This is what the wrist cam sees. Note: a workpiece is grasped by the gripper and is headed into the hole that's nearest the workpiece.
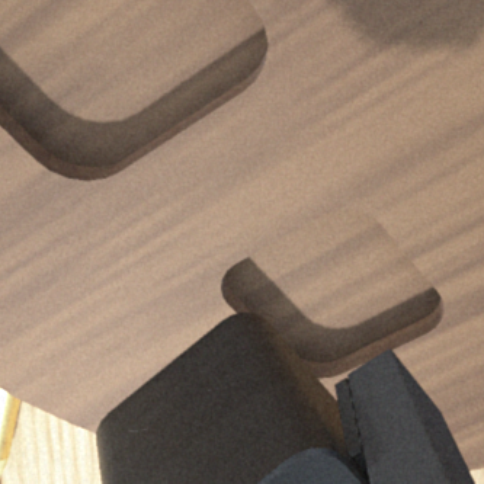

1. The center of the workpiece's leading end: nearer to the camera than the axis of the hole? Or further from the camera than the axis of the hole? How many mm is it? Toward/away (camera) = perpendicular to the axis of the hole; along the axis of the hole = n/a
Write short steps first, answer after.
Leading end at (227, 429), hole at (332, 299)
Gap along the axis ≈ 46.8 mm
Pushed straight in, it lands at (250, 243)
Its miss has a component of 51.5 px nearer to the camera
Scale that way ≈ 3.69 px/mm
Offset = 51.5 / 3.69 = 14.0 mm
So: 14.0 mm nearer
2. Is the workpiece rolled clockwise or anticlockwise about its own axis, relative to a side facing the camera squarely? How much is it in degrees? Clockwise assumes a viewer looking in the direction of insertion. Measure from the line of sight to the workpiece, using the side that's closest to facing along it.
19° anticlockwise
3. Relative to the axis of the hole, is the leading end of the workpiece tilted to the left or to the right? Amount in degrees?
18° left
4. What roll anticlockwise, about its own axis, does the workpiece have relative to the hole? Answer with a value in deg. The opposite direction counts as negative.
-3
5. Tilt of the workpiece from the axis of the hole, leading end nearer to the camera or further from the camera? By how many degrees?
16° further
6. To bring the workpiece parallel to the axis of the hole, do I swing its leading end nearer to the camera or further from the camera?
nearer
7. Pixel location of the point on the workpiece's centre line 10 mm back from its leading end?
(241, 469)
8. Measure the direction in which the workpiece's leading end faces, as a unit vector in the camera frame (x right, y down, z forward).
[-0.26, -0.26, 0.93]
